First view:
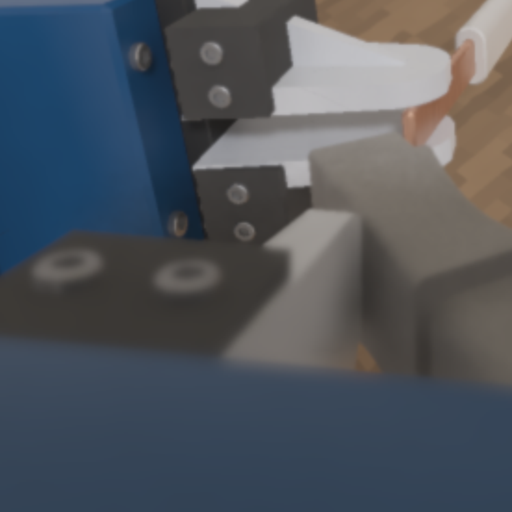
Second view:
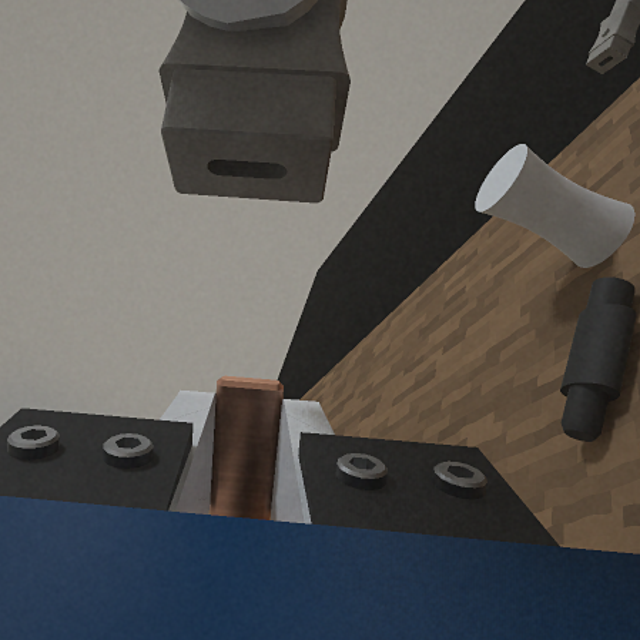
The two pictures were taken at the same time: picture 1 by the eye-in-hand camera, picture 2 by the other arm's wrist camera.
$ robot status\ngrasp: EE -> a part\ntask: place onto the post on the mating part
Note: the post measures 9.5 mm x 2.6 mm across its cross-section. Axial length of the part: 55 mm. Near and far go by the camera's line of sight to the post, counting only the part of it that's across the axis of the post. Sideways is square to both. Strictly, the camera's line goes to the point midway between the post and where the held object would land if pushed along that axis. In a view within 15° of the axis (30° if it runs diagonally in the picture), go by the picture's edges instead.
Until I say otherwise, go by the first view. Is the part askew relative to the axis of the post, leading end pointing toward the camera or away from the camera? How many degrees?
29.6 deg away

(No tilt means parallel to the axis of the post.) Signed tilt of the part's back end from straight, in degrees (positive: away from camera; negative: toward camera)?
-29.6°

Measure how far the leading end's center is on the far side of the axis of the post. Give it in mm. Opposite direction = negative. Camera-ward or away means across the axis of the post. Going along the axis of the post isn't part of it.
-3.6

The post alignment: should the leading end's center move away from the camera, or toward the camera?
Away

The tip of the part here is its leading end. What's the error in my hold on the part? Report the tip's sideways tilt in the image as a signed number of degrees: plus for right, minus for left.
-33.9°

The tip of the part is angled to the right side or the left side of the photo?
It is angled to the left side.

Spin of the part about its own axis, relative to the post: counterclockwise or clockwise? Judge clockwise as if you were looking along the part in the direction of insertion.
Clockwise

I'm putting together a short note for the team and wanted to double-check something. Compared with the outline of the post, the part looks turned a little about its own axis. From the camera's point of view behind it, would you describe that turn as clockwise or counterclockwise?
Clockwise

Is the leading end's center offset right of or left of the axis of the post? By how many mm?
0.4 mm right

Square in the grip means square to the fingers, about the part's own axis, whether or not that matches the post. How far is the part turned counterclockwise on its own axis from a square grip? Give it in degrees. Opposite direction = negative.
3.8
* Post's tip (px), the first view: [408, 136]
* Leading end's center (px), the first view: [358, 203]
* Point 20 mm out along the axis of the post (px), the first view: [366, 189]
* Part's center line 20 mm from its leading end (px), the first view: [417, 277]
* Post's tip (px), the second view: [250, 380]
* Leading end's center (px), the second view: [246, 169]
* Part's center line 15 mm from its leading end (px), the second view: [258, 80]
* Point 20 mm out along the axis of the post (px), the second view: [261, 241]
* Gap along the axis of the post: 28.6 mm
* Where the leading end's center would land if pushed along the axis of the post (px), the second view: [233, 370]
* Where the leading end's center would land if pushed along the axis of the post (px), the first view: [420, 123]

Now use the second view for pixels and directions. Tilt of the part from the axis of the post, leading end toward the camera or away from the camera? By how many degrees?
43.7 deg toward

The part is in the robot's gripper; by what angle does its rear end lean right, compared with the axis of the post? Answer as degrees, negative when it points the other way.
2.2

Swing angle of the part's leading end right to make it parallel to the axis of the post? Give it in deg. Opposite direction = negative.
2.2
